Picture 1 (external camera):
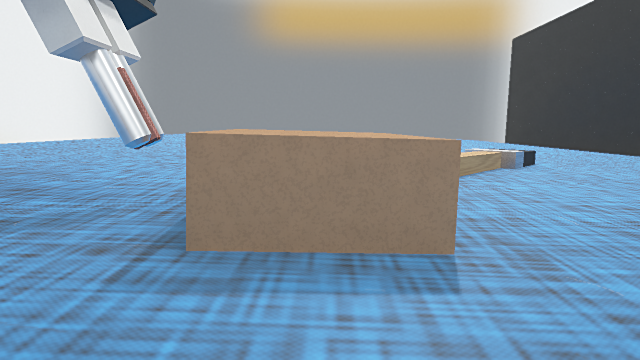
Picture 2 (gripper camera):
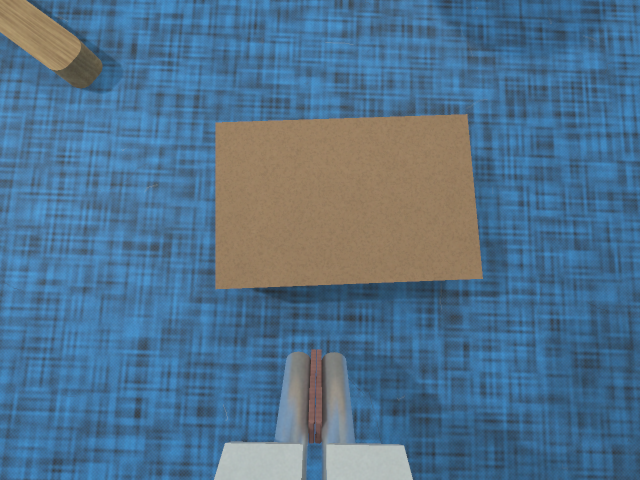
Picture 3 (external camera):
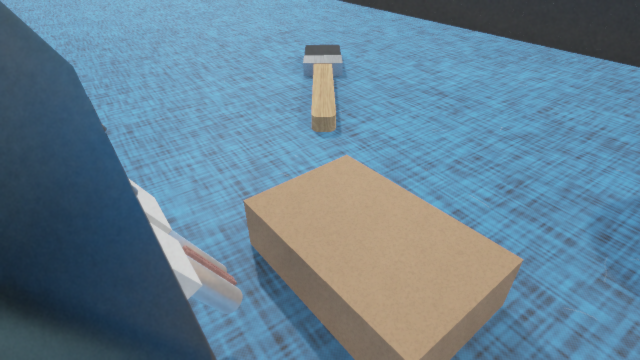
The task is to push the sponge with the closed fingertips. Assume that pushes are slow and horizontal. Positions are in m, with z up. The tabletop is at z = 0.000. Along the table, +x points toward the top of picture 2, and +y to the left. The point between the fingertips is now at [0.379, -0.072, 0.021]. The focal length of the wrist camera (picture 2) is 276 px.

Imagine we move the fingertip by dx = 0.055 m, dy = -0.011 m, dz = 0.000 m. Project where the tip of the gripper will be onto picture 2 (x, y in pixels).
[344, 207]

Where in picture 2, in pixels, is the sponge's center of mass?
[342, 206]

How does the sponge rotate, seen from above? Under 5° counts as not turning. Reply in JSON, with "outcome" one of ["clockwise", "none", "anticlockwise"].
{"outcome": "none"}

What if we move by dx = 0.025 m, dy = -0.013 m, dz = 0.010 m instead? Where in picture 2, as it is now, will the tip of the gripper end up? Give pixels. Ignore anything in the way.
[356, 291]
